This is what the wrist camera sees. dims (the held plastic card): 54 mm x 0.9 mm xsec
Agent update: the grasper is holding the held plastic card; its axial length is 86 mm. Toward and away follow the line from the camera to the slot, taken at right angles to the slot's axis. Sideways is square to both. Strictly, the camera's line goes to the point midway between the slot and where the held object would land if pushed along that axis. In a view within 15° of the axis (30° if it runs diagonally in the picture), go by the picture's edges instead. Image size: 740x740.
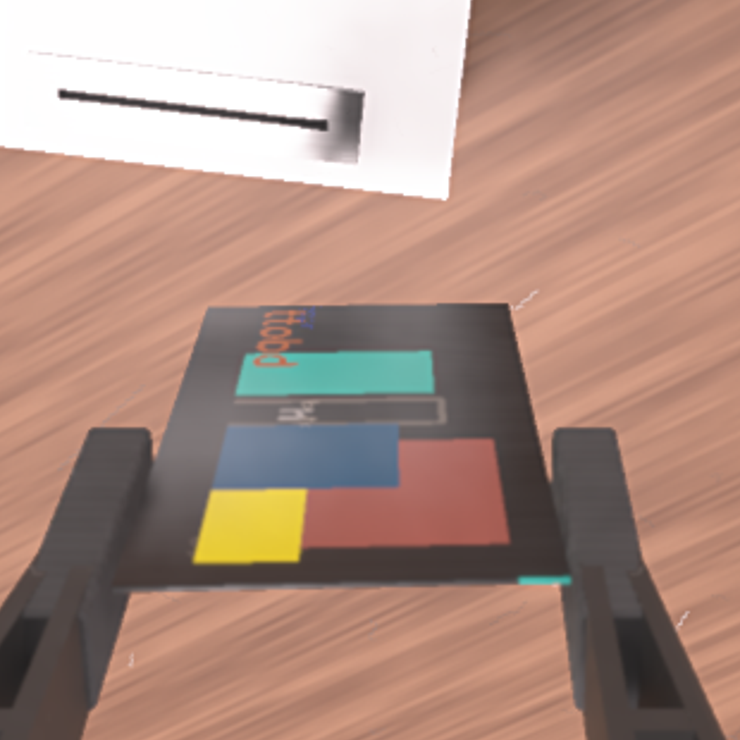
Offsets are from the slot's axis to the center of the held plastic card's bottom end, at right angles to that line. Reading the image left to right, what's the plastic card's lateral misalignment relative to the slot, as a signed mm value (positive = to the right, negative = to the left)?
+44 mm
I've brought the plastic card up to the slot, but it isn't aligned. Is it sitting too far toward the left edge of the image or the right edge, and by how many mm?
The right edge, 44 mm
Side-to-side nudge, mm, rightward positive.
-44 mm
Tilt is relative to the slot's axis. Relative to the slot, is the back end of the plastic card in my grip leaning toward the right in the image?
Yes
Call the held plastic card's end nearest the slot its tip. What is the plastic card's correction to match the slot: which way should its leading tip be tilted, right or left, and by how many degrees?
Right, 2.2 degrees
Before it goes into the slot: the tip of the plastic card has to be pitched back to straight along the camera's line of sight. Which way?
Toward the lens
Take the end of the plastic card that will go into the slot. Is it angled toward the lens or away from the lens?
Away from the lens
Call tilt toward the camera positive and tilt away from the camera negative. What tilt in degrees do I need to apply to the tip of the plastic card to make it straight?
+6.8°
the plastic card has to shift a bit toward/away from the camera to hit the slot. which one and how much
toward, 8 mm
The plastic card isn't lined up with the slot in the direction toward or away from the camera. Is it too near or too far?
Too far
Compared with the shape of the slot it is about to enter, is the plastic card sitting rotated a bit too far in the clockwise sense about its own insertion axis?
No
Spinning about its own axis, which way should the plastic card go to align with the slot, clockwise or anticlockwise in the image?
It should go clockwise.
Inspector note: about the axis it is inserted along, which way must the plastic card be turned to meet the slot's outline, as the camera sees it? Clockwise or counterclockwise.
clockwise
